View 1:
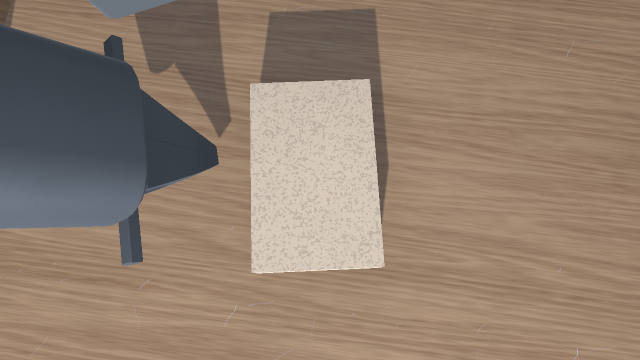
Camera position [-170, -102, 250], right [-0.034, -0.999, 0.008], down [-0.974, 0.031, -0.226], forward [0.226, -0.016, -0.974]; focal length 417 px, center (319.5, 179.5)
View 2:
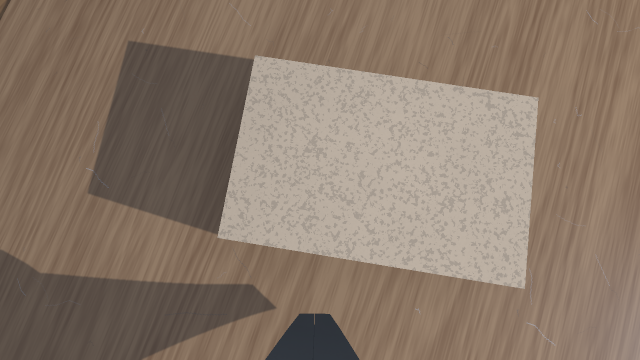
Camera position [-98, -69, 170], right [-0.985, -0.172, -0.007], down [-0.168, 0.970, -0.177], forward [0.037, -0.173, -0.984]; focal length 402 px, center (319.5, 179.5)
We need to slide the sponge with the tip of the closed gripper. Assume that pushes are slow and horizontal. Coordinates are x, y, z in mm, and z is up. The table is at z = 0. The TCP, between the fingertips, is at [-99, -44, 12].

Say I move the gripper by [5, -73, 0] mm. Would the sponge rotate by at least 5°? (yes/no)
yes
